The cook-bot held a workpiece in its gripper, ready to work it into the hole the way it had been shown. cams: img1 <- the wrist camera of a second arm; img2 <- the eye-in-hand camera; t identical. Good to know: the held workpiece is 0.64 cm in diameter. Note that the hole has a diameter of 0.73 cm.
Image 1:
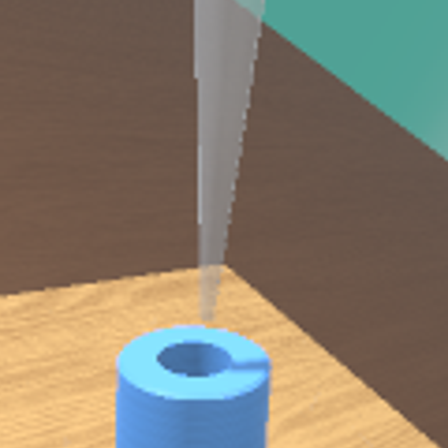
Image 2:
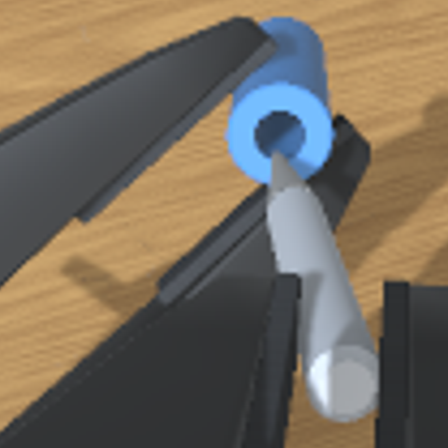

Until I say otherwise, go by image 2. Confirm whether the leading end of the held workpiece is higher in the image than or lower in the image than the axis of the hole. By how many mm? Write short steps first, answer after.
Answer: Tip at (277, 155), hole at (280, 135)
Gap along the axis ≈ 5.0 mm
Pushed straight in, it lands at (277, 147)
Its miss has a component of 11.2 px down in the image
Scale that way ≈ 6.94 px/mm
Offset = 11.2 / 6.94 = 1.6 mm
Final answer: lower, 1.6 mm

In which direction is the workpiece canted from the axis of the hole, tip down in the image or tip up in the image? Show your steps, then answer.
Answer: Tip at (277, 155)
50 mm back along its center line: (306, 251)
If it were straight, that would be at (272, 270)
The difference has a component of 17.0 px up in the image
At about 9.02 px/mm, that's 17.0 / 9.02 = 1.9 mm
Its rear end leans asin(1.9 / 50) = 2° that way, so its tip points down in the image
Final answer: down
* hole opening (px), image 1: (195, 358)
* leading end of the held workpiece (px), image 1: (206, 318)
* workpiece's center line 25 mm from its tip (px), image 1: (225, 56)
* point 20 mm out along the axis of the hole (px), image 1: (204, 162)
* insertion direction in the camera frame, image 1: [-0.07, 0.95, 0.32]
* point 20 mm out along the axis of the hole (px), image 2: (278, 172)
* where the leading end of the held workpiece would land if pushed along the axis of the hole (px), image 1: (204, 366)
